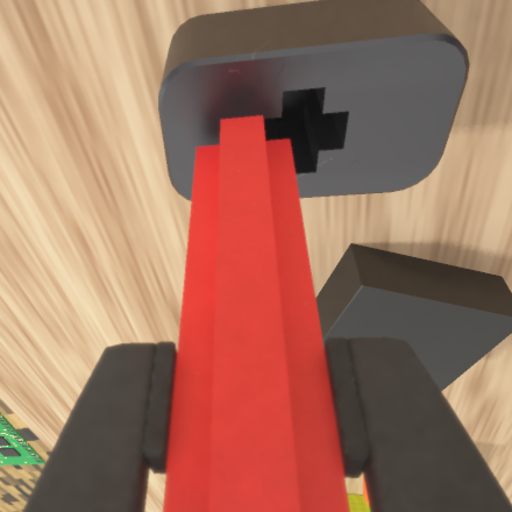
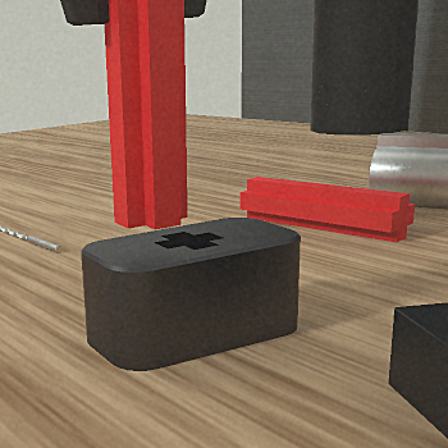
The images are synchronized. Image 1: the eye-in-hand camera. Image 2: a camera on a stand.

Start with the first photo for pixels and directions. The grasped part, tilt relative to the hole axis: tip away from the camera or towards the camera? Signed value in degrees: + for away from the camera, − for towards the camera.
-1
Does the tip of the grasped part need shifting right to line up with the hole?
Yes
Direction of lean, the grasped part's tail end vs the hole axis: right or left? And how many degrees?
1° left
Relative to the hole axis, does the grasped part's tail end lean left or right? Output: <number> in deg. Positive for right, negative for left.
-1
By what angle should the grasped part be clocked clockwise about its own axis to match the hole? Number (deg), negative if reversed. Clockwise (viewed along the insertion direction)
1
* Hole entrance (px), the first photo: (300, 134)
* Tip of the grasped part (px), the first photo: (243, 161)
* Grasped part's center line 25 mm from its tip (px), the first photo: (245, 243)
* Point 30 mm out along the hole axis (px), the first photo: (320, 222)
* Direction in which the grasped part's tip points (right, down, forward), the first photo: [0.08, -0.76, 0.65]
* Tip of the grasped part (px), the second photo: (151, 219)
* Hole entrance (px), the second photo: (189, 240)
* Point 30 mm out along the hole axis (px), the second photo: (187, 129)
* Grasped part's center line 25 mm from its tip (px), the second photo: (147, 124)
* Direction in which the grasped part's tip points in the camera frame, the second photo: [0.06, 0.93, 0.36]
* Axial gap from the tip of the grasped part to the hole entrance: 7.7 mm
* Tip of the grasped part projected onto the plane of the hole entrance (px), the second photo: (152, 247)
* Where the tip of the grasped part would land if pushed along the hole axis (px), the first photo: (242, 142)
